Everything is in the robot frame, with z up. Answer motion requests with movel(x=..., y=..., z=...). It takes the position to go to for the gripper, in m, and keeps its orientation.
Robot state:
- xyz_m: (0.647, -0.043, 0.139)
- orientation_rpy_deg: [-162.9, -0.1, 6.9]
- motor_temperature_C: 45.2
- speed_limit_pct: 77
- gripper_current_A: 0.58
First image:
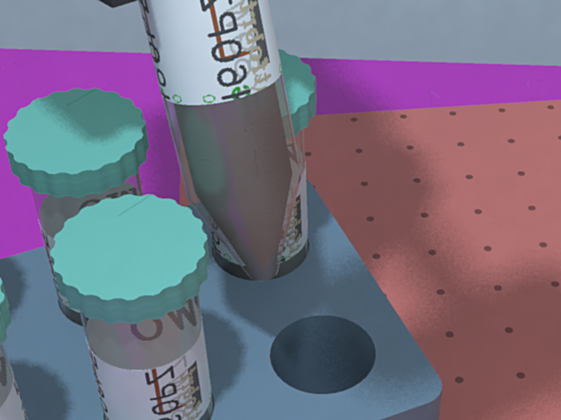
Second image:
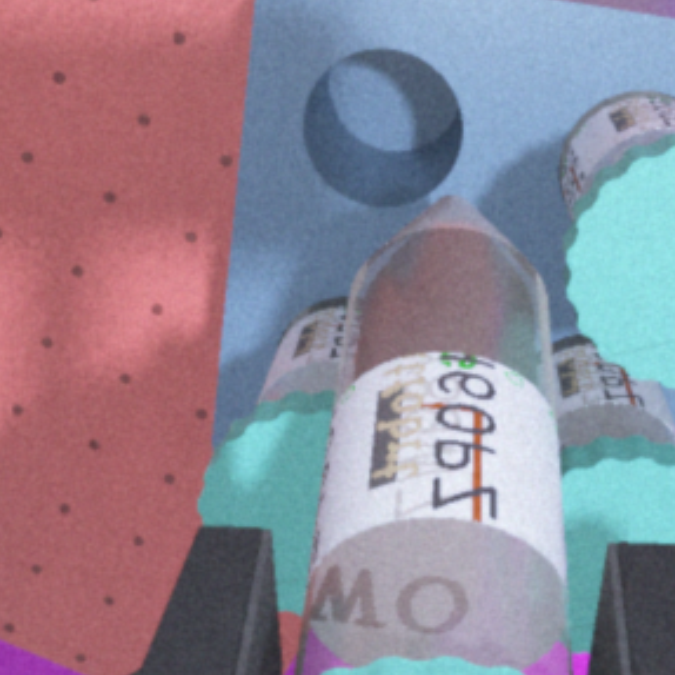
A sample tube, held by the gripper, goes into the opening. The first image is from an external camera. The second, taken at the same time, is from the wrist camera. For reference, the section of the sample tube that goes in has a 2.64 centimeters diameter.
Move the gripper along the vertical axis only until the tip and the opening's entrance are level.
movel(x=0.647, y=-0.043, z=0.110)
